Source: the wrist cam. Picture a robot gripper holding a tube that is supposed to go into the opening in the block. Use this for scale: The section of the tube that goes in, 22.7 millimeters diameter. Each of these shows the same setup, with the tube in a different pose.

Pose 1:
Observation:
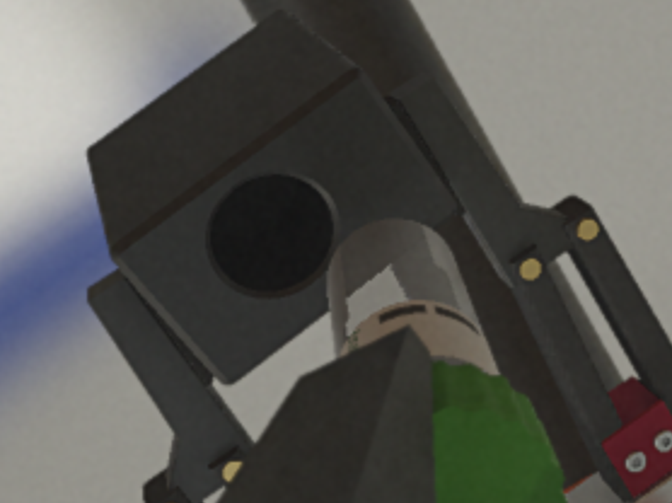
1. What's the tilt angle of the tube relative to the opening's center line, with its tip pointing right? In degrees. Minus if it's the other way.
11
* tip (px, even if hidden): (392, 278)
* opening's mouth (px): (274, 235)
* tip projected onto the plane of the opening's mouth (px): (354, 230)

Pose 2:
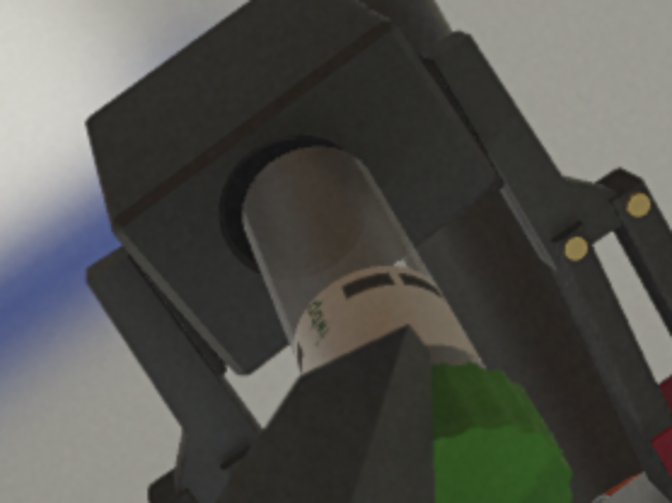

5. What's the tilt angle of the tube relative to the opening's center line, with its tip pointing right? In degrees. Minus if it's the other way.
-1
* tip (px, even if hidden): (309, 203)
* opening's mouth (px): (295, 208)
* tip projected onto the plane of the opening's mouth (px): (305, 198)

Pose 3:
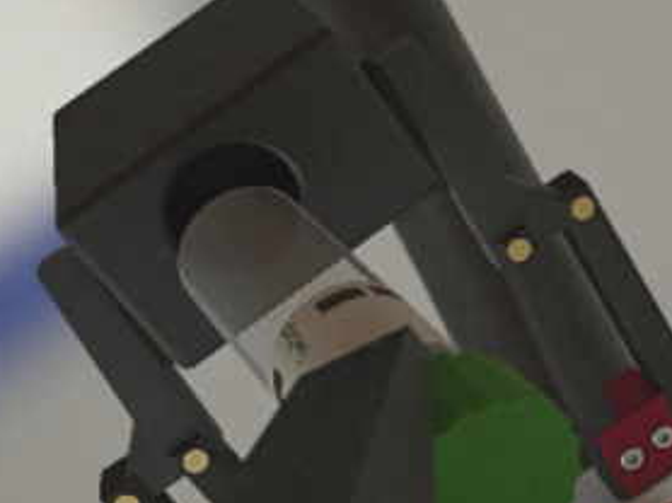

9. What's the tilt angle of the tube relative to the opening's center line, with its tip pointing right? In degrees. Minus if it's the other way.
-12
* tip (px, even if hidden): (242, 247)
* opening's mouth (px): (235, 208)
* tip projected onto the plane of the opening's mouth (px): (231, 220)

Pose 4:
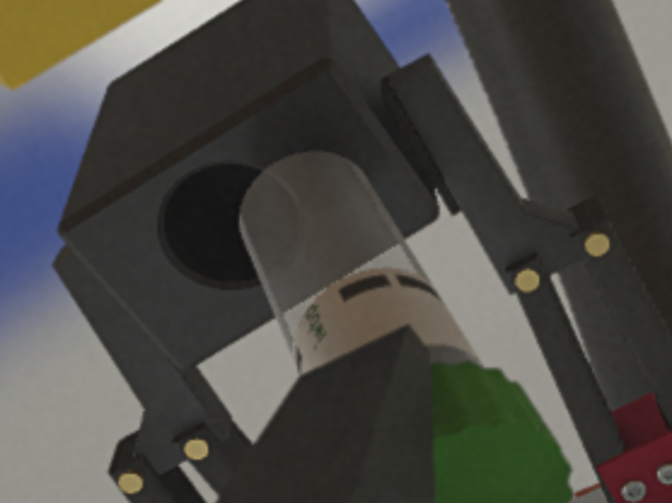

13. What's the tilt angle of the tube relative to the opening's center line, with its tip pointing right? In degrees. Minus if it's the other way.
-14
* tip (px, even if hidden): (305, 209)
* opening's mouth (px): (231, 227)
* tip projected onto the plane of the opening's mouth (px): (304, 181)

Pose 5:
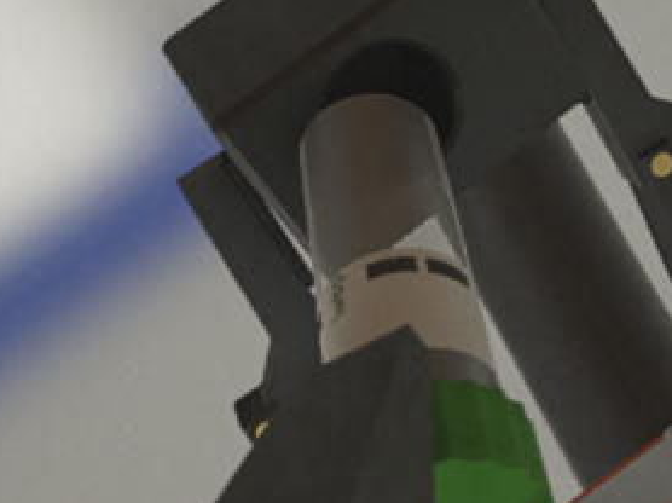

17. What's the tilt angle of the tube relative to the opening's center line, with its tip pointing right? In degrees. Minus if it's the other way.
8
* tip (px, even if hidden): (368, 146)
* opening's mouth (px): (392, 113)
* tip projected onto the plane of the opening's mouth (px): (361, 139)

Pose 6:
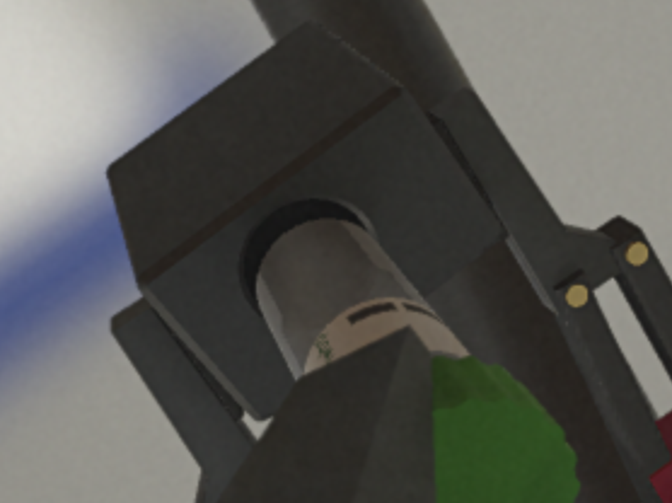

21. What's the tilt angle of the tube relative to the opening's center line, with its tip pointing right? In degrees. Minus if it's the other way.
0
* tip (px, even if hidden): (321, 279)
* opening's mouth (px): (310, 263)
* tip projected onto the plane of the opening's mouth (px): (310, 263)

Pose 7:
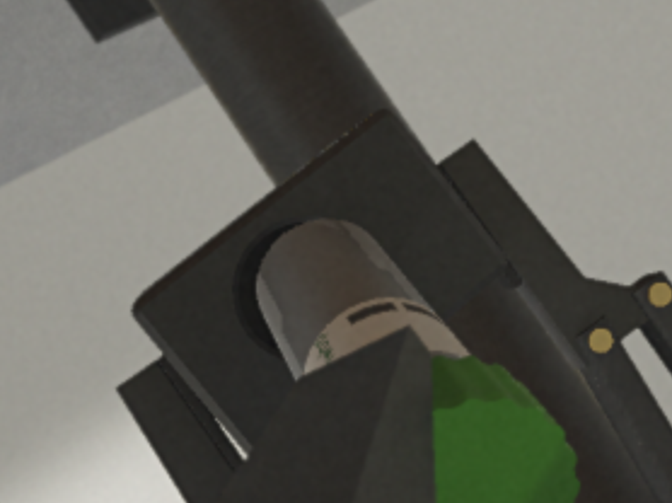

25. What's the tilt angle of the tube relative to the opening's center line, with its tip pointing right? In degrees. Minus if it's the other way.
-7
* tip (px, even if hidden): (321, 279)
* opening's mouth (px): (306, 288)
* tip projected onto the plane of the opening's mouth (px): (317, 279)

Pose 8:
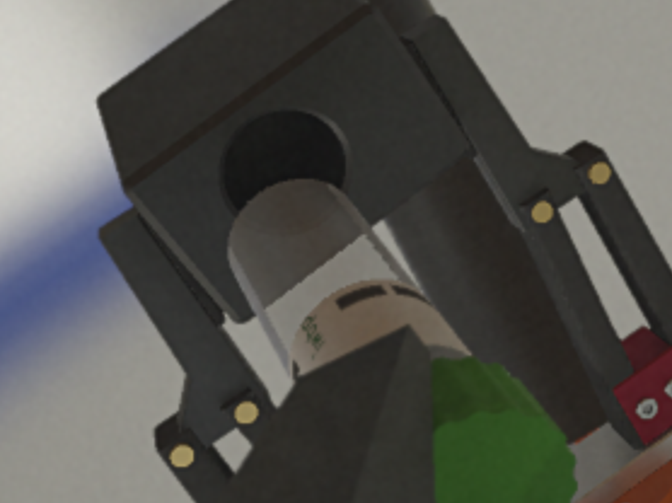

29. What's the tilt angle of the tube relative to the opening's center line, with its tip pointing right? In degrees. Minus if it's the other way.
-4
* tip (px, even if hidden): (293, 238)
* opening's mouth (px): (286, 171)
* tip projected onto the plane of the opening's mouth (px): (262, 190)
